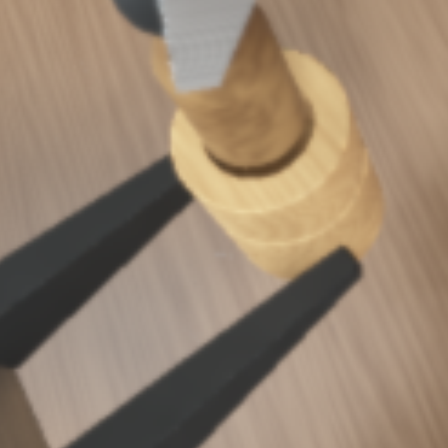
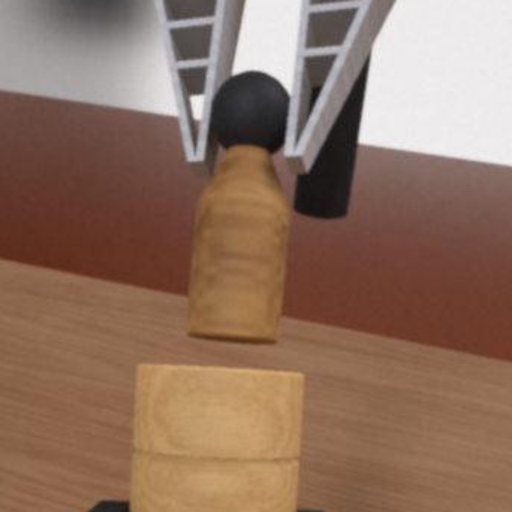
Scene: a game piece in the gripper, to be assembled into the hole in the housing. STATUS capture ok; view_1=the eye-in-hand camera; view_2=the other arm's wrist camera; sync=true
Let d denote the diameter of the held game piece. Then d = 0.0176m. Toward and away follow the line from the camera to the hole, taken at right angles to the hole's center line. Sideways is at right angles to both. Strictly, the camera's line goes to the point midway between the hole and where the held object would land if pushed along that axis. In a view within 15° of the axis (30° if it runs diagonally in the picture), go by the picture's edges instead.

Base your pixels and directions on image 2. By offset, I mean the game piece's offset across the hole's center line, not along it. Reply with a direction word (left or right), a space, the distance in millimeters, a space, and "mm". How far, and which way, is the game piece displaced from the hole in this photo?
right 2 mm
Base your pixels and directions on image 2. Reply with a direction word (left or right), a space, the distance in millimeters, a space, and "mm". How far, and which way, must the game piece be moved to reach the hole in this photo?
left 2 mm
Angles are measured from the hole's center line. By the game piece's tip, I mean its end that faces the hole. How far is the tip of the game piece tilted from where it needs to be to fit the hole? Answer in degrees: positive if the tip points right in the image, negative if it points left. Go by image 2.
-2°
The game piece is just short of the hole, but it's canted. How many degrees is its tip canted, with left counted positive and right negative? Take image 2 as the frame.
+2°
